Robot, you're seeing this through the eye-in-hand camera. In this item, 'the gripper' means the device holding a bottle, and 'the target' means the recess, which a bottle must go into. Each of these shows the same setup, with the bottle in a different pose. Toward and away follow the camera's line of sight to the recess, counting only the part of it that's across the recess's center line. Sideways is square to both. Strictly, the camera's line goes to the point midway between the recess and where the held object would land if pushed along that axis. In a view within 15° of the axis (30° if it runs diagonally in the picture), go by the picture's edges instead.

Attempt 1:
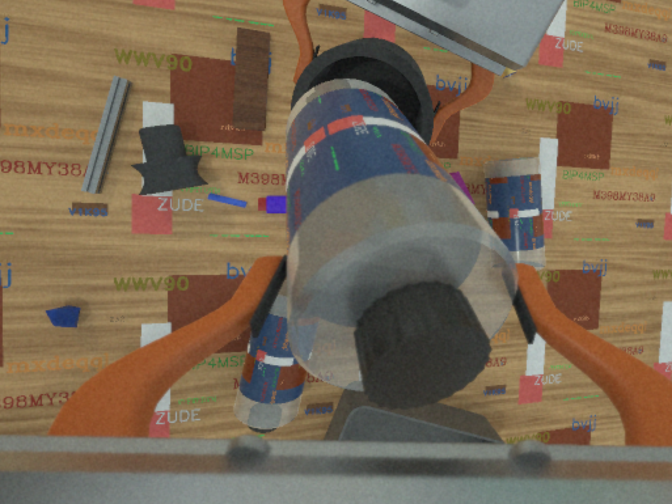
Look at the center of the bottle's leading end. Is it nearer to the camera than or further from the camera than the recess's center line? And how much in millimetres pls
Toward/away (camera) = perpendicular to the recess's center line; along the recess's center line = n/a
6.1 mm further
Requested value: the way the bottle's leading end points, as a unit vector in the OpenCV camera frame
[-0.27, -0.55, 0.79]
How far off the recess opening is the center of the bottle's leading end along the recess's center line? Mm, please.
Unclear from nearly end-on: probably 2 to 23 mm. A side view would help.

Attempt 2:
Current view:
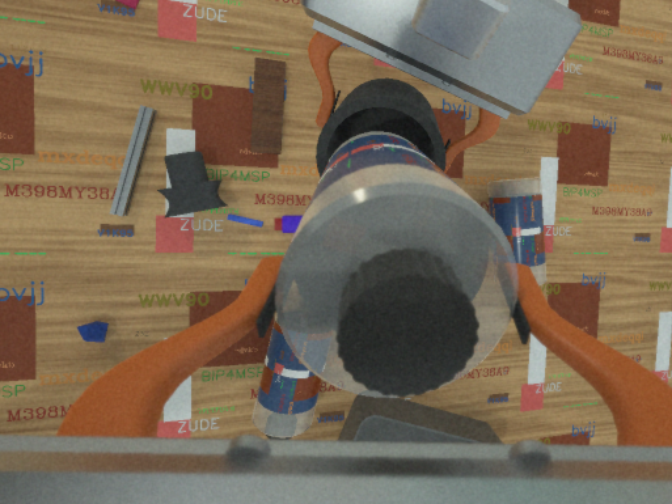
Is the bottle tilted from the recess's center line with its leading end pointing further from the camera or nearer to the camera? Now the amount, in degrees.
11 degrees further
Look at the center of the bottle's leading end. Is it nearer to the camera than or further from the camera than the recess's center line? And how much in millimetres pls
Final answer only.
4.3 mm further
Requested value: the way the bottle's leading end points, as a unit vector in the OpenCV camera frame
[-0.12, -0.30, 0.95]
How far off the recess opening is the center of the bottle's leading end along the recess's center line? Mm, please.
23.3 mm

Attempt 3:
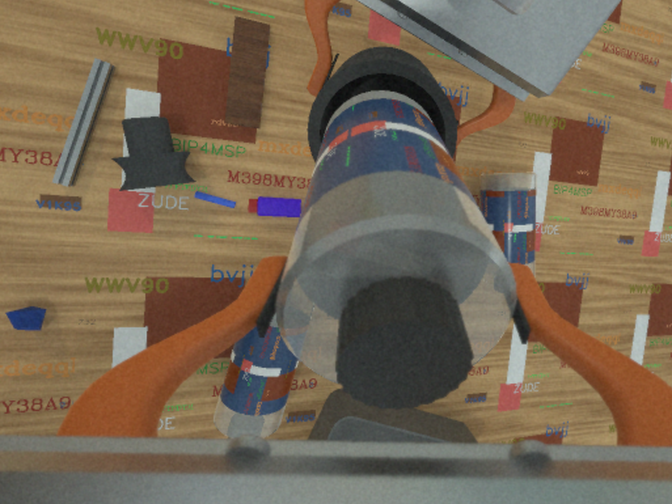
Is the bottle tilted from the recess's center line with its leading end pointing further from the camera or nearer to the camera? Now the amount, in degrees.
2 degrees nearer
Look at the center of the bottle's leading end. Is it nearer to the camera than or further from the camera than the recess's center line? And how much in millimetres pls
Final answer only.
3.5 mm further
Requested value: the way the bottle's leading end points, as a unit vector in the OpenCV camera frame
[-0.10, -0.51, 0.86]
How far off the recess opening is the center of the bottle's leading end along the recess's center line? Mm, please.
1.8 mm

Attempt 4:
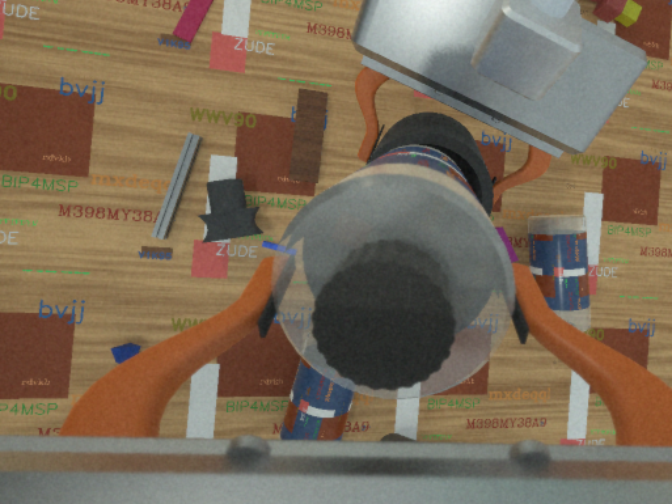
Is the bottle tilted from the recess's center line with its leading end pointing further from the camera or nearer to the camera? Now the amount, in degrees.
10 degrees further
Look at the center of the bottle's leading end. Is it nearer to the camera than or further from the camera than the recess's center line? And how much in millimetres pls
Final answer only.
3.0 mm nearer
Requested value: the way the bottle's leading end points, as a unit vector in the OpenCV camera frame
[0.07, -0.23, 0.97]
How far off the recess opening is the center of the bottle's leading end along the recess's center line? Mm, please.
6.2 mm

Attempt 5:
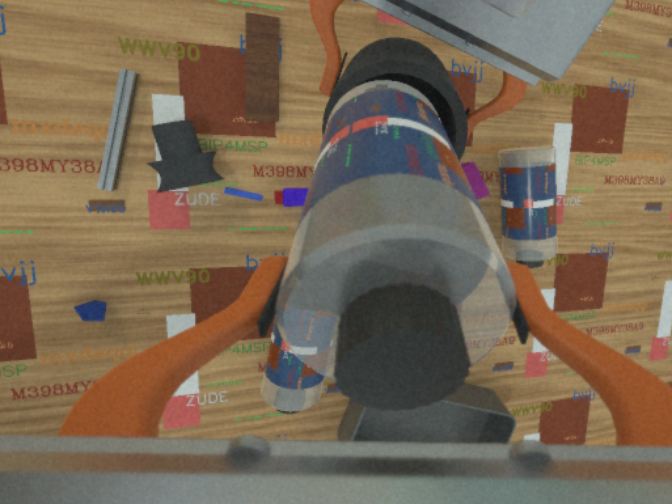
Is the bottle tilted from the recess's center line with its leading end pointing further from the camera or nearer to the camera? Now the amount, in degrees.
0 degrees
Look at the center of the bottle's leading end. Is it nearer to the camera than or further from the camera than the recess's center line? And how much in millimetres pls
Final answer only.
2.0 mm nearer
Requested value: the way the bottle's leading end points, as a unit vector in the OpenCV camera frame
[-0.08, -0.55, 0.83]
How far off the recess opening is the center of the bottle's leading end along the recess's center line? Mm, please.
7.6 mm

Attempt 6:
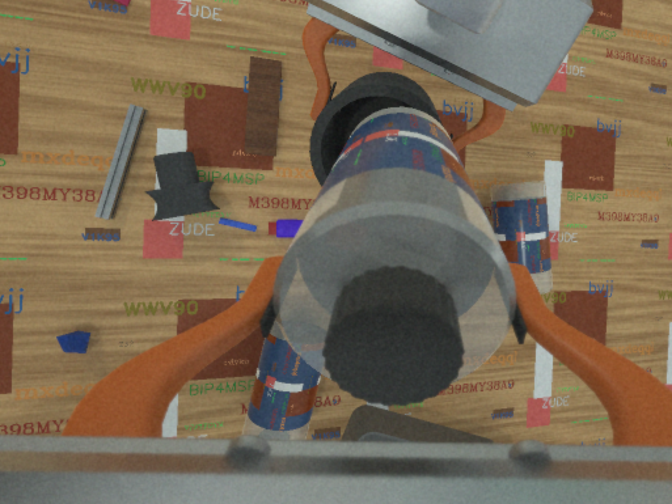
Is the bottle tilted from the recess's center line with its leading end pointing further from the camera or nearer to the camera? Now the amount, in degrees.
0 degrees
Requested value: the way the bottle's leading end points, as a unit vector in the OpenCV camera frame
[-0.01, -0.43, 0.90]
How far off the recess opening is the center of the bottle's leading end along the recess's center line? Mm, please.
10.2 mm

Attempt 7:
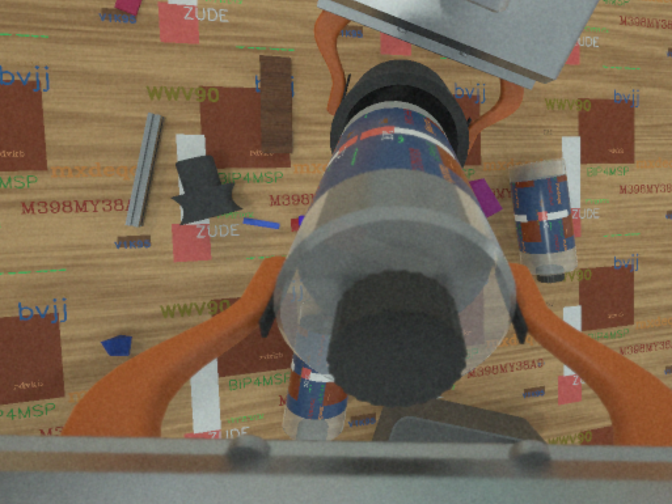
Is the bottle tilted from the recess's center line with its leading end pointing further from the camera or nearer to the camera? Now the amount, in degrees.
0 degrees
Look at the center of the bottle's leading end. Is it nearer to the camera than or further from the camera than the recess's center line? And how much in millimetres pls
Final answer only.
2.3 mm further
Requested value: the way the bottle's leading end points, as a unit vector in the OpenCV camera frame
[-0.04, -0.46, 0.89]
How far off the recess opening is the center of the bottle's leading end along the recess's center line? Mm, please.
12.2 mm

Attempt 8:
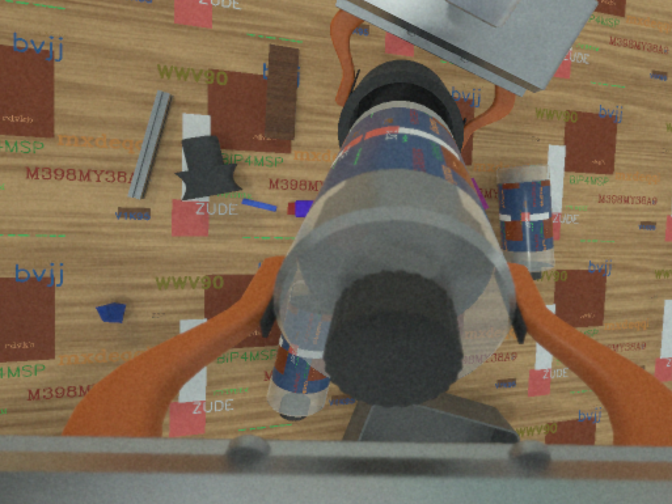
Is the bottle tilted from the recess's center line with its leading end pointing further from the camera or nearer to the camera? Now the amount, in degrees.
0 degrees
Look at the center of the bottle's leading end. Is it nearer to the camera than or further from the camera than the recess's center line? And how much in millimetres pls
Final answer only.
0.0 mm
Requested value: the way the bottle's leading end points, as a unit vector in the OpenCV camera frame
[-0.01, -0.46, 0.89]
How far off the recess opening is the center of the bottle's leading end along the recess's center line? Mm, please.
Unclear at this size: probably 17 to 39 mm. A closer look would help.
